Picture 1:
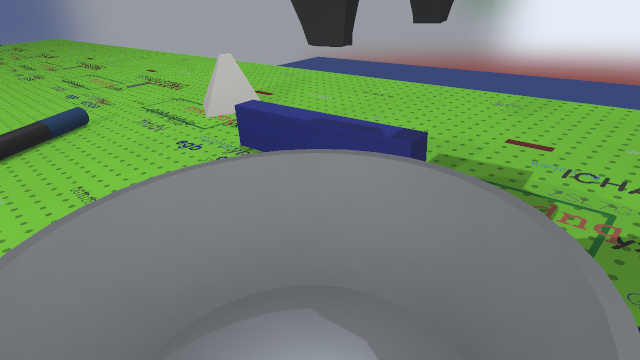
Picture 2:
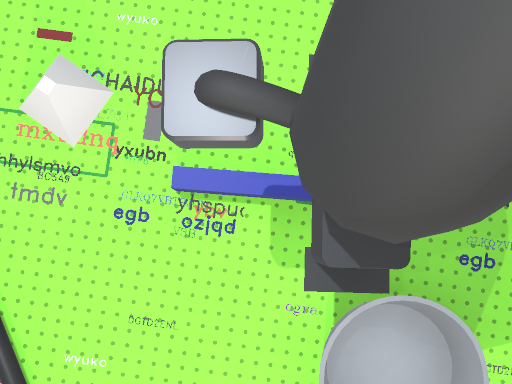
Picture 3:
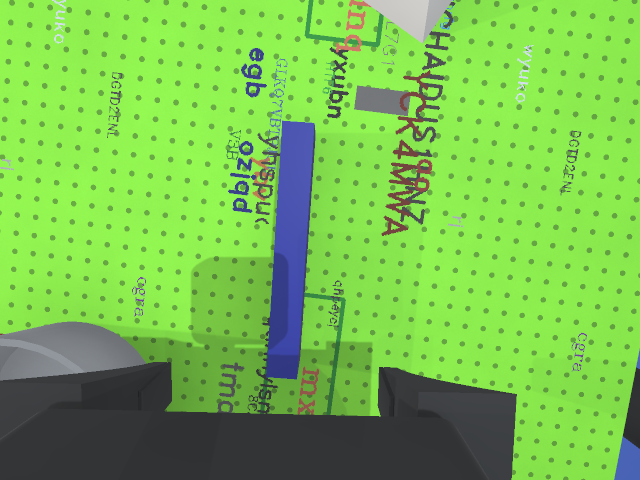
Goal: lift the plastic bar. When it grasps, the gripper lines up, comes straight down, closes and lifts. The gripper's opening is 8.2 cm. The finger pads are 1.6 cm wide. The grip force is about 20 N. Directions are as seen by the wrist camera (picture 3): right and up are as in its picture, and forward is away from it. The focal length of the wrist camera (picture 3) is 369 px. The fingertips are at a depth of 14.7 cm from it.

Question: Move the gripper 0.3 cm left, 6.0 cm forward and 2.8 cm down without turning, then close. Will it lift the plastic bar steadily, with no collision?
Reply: No
